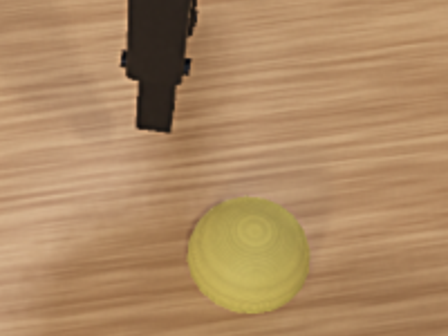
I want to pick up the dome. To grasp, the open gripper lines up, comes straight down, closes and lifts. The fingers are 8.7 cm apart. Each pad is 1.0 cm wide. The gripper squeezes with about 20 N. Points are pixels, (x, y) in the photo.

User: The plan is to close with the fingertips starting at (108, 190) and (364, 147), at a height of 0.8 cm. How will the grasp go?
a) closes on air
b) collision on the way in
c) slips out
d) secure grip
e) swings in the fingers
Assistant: a
